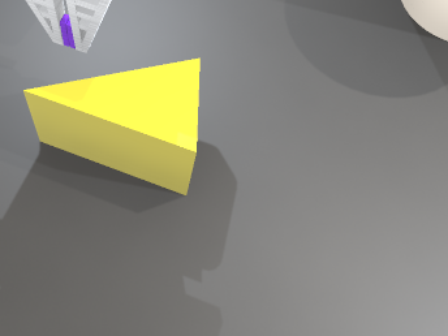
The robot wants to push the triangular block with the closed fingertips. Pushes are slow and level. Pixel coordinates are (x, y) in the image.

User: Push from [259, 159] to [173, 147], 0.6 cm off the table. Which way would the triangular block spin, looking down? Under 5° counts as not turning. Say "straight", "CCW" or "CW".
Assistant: straight
